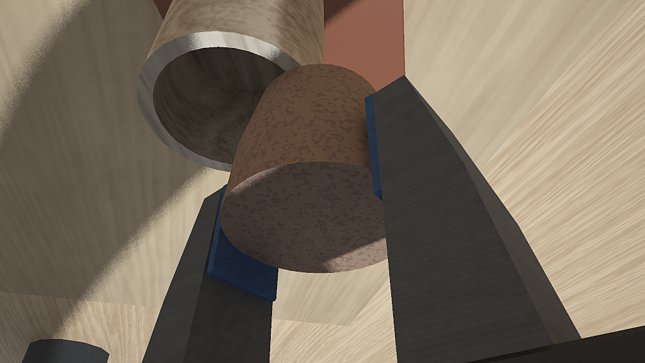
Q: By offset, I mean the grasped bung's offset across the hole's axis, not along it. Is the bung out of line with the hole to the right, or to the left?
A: right
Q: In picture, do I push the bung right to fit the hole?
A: No
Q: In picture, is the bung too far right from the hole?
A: Yes
